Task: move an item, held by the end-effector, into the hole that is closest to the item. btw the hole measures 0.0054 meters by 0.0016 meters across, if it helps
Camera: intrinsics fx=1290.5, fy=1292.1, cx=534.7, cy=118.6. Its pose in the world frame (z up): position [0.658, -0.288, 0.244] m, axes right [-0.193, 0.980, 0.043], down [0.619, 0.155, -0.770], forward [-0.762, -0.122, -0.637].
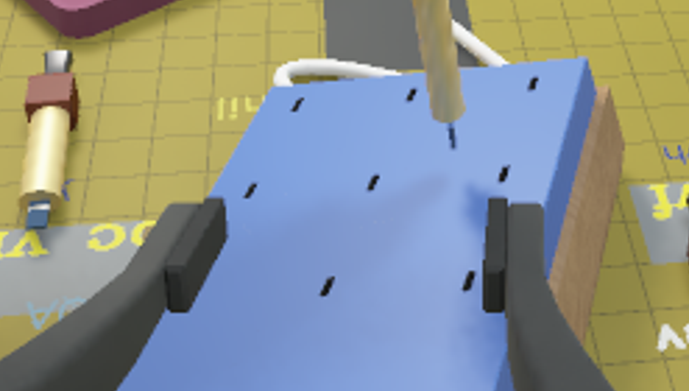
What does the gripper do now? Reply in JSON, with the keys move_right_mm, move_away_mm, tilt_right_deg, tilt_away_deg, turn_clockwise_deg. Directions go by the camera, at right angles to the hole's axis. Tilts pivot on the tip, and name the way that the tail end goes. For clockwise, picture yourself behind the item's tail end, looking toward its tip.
{"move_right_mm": 8.5, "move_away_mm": -5.9, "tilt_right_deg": -9, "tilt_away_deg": 0, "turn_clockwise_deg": 16}
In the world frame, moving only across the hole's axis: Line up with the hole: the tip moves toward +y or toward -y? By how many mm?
+y, 10 mm
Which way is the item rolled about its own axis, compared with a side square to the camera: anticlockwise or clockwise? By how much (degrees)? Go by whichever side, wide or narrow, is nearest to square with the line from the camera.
Unclear from this view: probably between 18 degrees clockwise and 32 degrees anticlockwise. I'd look again from closer, or from another side.
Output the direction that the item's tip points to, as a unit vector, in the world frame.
[0.06, 0.15, -0.99]
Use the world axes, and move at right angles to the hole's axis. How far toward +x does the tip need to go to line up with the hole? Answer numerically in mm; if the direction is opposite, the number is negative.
2
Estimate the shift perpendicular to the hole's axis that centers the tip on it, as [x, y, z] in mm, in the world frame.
[1.7, 9.7, 3.0]
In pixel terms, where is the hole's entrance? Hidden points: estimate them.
[503, 173]
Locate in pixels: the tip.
[453, 143]
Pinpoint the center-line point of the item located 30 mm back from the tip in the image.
[435, 29]
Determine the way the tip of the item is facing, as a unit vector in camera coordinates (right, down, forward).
[0.10, 0.82, 0.56]
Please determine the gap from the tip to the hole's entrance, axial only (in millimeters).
8 mm
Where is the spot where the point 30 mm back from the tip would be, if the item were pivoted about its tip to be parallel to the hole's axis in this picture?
[414, 35]
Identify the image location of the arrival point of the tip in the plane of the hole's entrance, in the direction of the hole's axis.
[463, 171]
